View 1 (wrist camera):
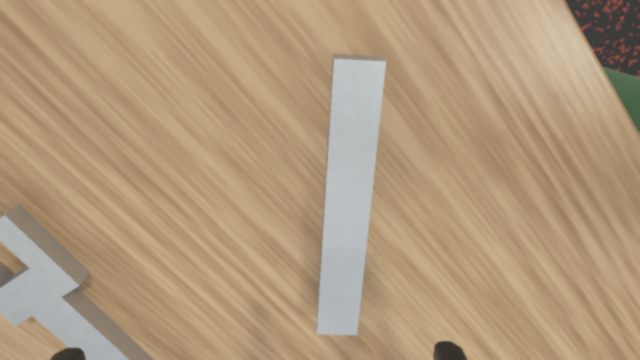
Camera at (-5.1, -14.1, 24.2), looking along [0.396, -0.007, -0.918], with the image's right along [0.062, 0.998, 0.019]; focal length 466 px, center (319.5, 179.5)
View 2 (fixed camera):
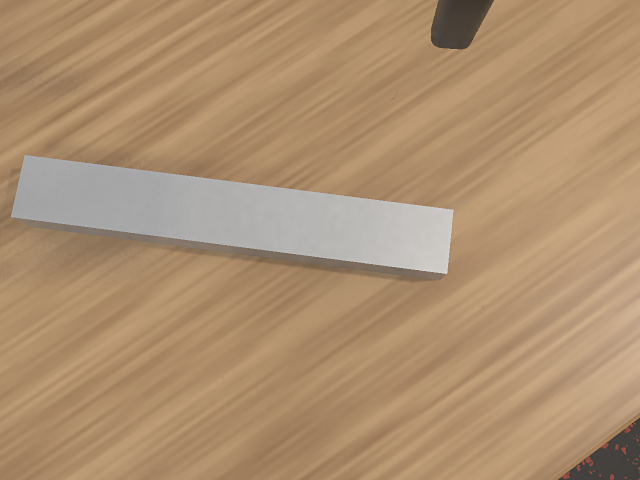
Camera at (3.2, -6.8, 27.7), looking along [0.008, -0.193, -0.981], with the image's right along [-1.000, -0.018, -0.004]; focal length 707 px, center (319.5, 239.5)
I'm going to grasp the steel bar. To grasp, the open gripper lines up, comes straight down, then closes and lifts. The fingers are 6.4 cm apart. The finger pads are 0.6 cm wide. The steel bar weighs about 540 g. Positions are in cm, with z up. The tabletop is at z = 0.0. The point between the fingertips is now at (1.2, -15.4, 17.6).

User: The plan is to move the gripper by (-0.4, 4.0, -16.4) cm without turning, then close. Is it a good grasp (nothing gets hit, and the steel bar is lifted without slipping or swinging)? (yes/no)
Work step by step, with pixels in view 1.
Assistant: Open fingertips: (307, 102) and (434, 101)
Their height above the table: 1.1 cm
Way in: clear.
The fingers overlap it by 0.6 cm from their tips.
Width at the pads: 2.4 cm
Once gripped, the pads press on it about 5° from head-on.
Weight: about 540 g
Center of mass: (345, 208), 6.1 cm horizontally from the middle of where it's gripped
That's more twist than the pads can resist.
Answer: no

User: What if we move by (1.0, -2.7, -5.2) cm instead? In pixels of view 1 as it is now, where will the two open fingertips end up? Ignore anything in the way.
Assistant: (81, 258) and (300, 255)
